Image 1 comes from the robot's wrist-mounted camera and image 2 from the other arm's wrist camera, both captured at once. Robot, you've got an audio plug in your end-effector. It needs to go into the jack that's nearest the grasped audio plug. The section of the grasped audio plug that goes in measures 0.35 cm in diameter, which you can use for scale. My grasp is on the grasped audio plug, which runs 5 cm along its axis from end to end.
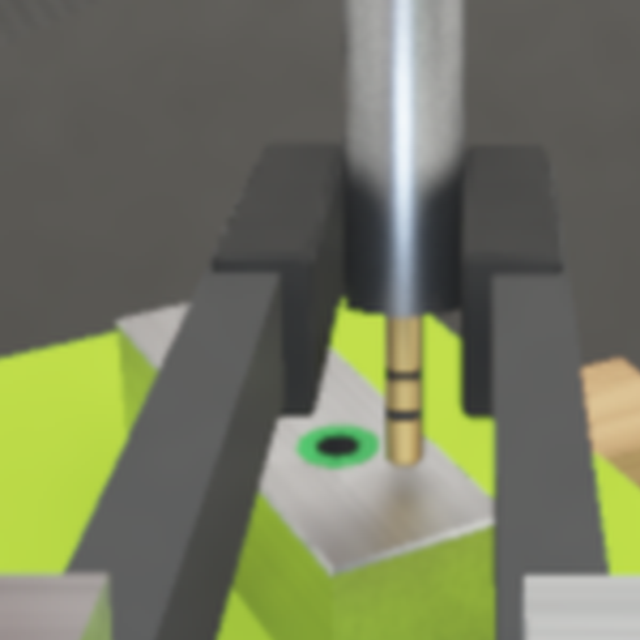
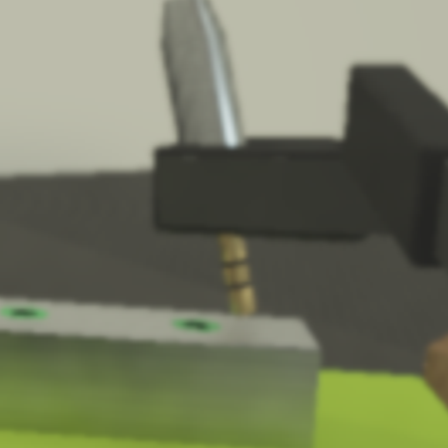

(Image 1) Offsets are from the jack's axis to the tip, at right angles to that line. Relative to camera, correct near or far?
Far

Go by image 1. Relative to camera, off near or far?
Near

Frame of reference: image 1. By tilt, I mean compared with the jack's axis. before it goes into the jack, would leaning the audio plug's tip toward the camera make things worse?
yes

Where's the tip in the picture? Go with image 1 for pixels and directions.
(404, 464)

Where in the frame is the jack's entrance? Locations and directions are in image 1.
(338, 446)

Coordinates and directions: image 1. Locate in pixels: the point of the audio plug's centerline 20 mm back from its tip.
(403, 237)

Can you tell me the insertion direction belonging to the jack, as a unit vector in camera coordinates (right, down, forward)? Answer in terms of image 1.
[-0.02, 0.92, 0.39]

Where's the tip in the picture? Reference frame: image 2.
(243, 315)

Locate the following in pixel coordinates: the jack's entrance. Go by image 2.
(196, 325)

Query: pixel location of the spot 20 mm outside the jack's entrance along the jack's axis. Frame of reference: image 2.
(205, 193)

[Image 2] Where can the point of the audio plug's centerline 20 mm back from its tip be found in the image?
(219, 186)

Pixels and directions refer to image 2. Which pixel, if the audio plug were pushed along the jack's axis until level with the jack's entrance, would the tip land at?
(243, 323)

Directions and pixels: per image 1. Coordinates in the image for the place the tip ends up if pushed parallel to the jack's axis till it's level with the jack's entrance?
(404, 476)

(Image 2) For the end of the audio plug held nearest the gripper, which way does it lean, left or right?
left

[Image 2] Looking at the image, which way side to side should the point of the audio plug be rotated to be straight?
Left
